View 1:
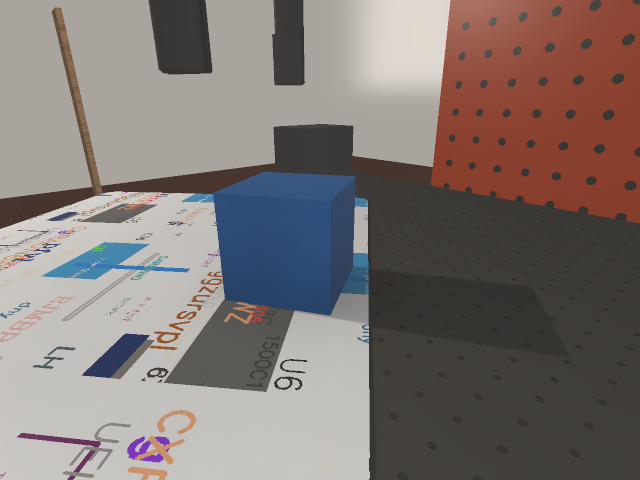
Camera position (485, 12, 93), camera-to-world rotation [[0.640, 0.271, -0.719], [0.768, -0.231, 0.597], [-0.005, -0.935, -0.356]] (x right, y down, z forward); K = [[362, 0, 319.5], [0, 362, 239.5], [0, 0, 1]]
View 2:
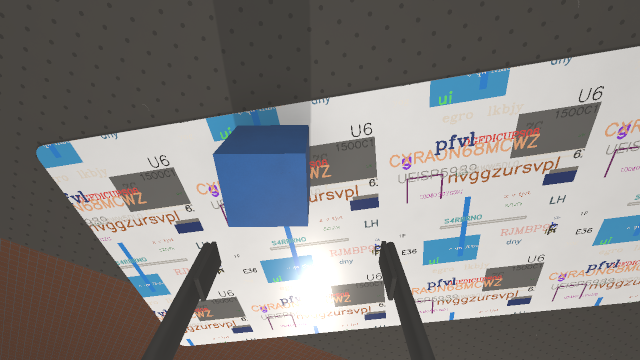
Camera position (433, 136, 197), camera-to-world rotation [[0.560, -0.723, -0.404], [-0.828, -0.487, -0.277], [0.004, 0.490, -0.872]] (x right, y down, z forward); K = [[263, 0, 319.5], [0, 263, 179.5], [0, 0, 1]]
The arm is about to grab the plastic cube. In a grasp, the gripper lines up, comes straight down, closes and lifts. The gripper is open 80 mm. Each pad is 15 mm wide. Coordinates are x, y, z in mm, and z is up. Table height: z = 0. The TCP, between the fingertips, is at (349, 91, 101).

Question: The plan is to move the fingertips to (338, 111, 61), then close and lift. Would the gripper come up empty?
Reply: Yes.
